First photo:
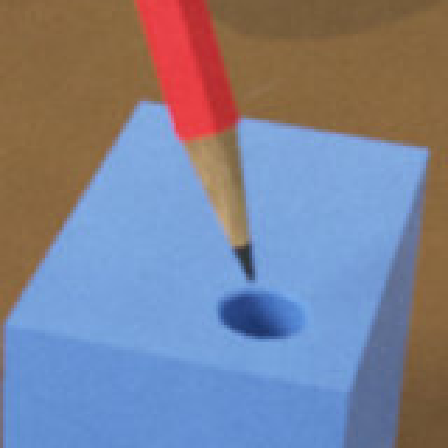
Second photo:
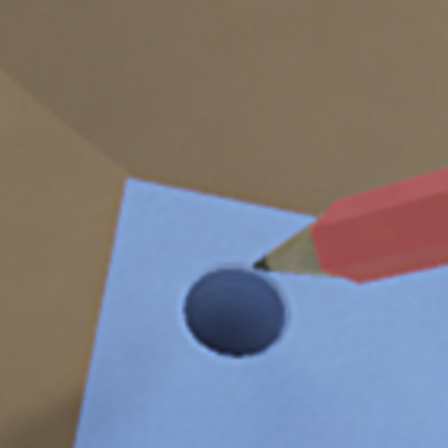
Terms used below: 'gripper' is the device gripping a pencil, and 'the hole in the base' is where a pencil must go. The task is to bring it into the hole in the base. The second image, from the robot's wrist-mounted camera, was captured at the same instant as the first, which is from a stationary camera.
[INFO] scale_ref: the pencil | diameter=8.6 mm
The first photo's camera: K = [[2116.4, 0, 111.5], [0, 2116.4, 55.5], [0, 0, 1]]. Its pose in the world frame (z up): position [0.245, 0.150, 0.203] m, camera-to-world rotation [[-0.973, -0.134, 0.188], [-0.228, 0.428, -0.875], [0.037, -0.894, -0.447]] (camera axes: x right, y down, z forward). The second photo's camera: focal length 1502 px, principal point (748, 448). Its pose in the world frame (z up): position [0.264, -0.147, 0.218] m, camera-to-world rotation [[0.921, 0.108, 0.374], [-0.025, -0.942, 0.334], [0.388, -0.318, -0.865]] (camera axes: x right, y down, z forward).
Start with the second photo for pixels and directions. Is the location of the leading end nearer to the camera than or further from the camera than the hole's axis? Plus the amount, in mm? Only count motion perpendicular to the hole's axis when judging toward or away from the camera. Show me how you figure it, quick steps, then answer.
The second photo: leading end at (256, 266), hole at (235, 310)
The first photo: leading end at (252, 281), hole at (263, 312)
Let g be the gap along the axis, d the offset away from the second photo's camera, and s the offset to the right in the second photo
s ≈ 1.0 mm
In the second photo it looks 5.3 mm out along the axis: 0.41 g + 0.91 d - 0.01 s = 5.3
In the first photo it looks 3.7 mm out along the axis: 0.84 g - 0.53 d + 0.13 s = 3.7
Solving: g = 6.2 mm, d = 3.1 mm
=> further, 3.1 mm

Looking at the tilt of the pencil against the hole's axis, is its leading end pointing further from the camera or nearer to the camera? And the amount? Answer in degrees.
further, 11 deg

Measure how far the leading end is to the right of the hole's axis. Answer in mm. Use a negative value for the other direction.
1.0

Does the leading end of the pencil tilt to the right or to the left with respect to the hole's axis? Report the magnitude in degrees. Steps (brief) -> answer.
Leading end at (256, 266)
30 mm back along its center line: (402, 229)
If it were straight, that would be at (289, 129)
The difference has a component of 132.8 px to the right
At about 11.08 px/mm, that's 132.8 / 11.08 = 12.0 mm
Its tail end leans asin(12.0 / 30) = 24° that way, so its leading end points to the left
=> left, 24 deg
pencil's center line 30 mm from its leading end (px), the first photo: (185, 51)
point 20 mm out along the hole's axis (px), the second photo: (253, 232)
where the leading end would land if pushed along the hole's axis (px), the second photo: (250, 289)
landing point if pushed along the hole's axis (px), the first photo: (248, 322)

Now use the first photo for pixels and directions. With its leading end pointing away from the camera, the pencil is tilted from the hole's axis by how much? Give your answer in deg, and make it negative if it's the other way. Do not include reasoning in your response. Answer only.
-17

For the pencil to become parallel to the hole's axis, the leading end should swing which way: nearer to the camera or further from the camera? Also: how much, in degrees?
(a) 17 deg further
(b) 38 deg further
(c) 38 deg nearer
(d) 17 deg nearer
a

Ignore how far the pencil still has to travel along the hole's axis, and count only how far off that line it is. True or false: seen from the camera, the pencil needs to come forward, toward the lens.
False

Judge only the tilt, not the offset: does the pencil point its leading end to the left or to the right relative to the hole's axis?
right

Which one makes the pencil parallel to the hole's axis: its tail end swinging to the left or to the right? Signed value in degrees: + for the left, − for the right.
-20
